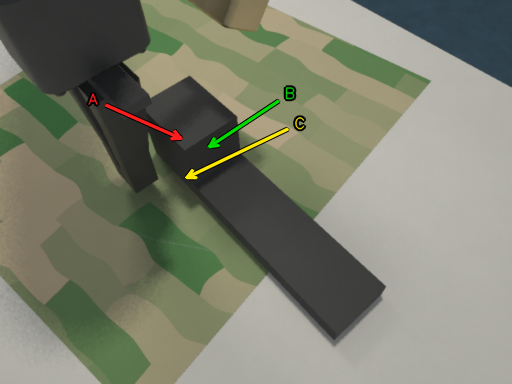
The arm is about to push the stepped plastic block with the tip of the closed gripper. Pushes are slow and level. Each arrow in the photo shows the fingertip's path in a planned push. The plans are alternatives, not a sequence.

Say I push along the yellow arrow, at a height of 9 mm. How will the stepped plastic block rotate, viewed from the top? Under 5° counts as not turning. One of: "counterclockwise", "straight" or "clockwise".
counterclockwise

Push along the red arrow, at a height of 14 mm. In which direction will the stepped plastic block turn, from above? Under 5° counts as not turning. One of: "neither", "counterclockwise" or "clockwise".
neither
